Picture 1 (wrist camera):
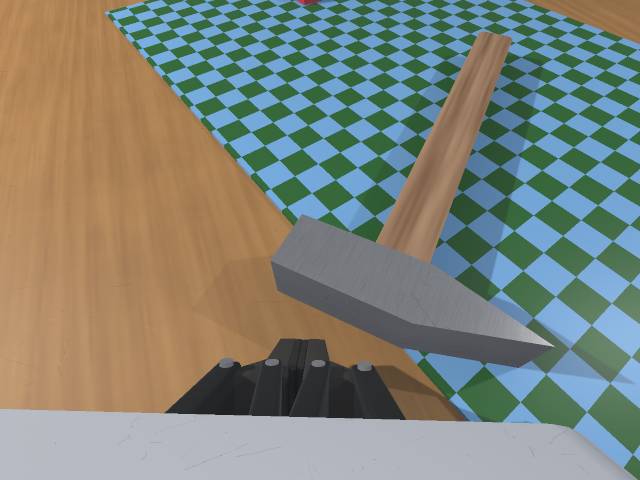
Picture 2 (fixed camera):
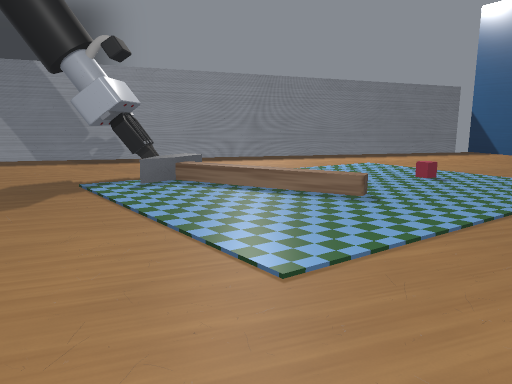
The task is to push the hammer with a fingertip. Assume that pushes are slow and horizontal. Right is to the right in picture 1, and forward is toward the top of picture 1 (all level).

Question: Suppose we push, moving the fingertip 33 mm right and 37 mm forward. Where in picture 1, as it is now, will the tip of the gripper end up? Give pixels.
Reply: (372, 282)

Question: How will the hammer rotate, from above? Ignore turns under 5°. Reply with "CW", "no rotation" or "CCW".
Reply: no rotation
